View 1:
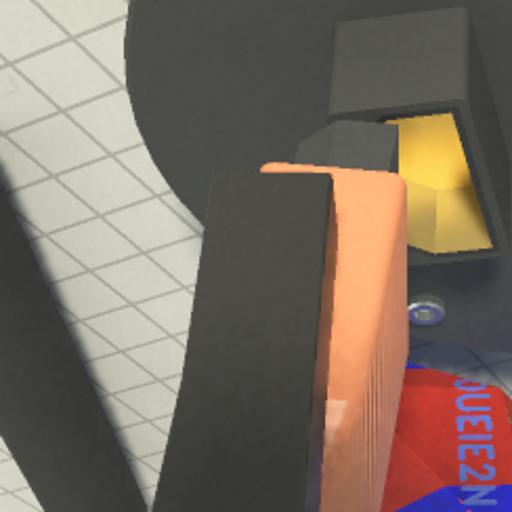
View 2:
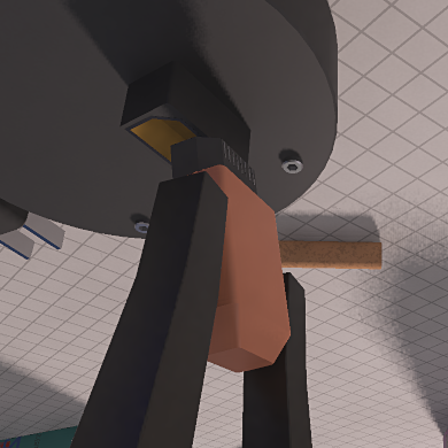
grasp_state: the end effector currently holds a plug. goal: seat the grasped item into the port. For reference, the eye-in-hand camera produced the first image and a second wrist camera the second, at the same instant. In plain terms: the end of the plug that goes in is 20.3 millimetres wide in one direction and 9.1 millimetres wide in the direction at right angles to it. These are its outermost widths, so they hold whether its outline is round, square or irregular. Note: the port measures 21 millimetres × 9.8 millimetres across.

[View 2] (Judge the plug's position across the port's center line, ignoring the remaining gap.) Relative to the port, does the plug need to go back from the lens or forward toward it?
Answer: Back from the lens, 2.3 mm.
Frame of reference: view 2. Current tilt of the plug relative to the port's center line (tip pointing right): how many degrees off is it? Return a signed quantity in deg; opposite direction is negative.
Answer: -11
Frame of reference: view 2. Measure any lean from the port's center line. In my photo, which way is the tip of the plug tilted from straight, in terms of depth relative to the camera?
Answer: Toward the camera
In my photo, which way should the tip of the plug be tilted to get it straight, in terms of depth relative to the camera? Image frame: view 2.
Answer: Away from the camera
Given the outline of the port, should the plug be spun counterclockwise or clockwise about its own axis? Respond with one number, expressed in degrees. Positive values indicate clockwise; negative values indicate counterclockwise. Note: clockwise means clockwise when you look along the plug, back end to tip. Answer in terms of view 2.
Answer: -12
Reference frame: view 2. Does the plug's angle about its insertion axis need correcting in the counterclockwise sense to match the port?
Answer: Yes.
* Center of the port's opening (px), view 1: (423, 189)
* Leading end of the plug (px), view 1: (351, 204)
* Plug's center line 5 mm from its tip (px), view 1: (343, 240)
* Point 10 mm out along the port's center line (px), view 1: (420, 275)
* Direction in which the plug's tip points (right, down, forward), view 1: [0.11, -0.73, 0.68]
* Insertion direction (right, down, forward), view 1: [0.02, -0.85, 0.53]
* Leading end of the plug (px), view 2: (217, 161)
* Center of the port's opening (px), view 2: (185, 150)
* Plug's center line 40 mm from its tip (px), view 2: (237, 357)
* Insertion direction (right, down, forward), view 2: [0.02, -0.85, 0.53]
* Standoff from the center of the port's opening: 3.2 mm
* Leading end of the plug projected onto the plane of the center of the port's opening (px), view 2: (219, 148)
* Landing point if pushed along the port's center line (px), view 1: (353, 177)
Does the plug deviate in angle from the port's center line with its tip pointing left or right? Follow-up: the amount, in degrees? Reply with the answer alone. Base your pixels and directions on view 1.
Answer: Right, 6 degrees
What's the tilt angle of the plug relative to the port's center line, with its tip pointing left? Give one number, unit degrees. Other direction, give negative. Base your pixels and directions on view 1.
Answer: -6
